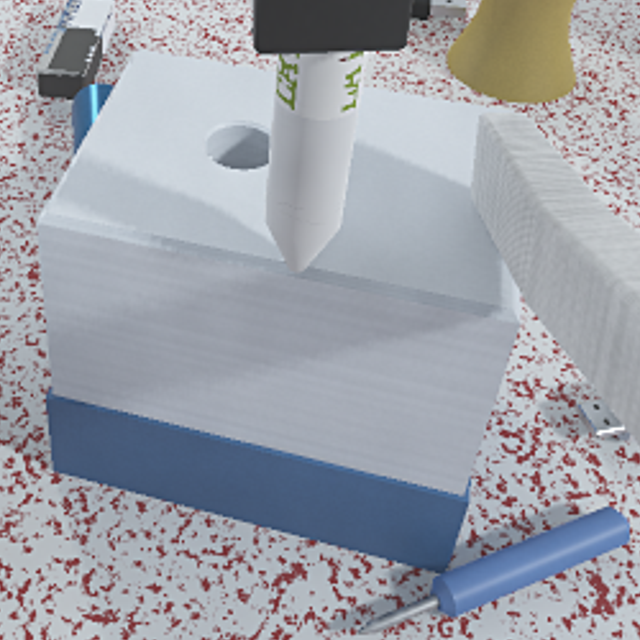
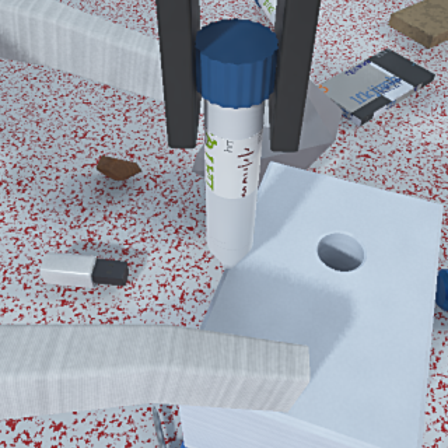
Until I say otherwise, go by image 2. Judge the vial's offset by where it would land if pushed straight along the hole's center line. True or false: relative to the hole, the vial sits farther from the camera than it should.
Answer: False
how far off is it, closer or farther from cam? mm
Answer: closer, 10.9 mm
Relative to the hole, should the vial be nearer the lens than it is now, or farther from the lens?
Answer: Farther
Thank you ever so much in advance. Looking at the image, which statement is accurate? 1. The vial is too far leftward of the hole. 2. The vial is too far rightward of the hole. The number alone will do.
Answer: 1
